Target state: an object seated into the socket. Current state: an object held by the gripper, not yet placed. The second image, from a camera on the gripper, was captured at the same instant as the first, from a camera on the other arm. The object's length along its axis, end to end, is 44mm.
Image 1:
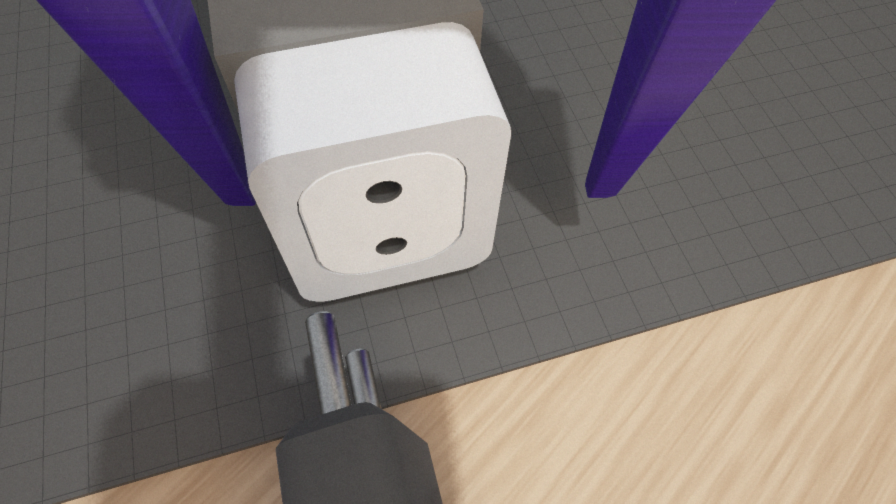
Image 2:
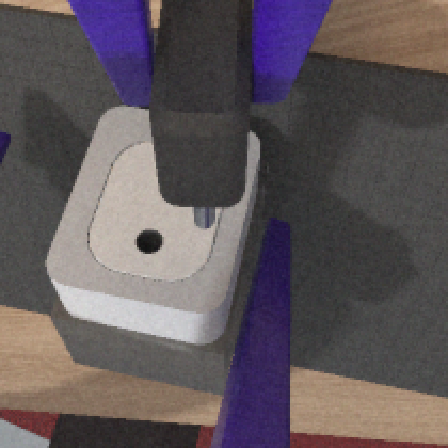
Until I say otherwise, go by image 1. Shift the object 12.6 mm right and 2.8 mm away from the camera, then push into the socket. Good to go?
Not yet. Roll the object 10° clockwise, as seen from its rear end. Then make that move, and guide it straight in.
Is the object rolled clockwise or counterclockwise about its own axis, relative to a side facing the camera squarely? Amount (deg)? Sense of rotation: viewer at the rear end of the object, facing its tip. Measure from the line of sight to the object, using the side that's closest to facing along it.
counterclockwise, 14°
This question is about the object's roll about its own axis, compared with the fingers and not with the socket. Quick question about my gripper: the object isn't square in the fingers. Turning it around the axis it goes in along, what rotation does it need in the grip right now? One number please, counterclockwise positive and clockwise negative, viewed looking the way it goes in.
4°
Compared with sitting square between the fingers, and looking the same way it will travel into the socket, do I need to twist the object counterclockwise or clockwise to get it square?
counterclockwise
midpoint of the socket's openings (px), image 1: (388, 221)
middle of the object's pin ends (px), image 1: (339, 336)
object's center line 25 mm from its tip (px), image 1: (370, 493)
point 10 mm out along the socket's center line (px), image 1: (400, 267)
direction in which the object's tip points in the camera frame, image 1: [-0.26, -0.85, 0.46]
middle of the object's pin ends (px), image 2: (206, 181)
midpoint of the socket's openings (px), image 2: (160, 206)
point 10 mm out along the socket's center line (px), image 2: (157, 186)
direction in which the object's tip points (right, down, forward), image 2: [-0.02, 0.52, 0.85]
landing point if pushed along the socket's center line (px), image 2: (207, 227)
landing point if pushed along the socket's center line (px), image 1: (318, 228)
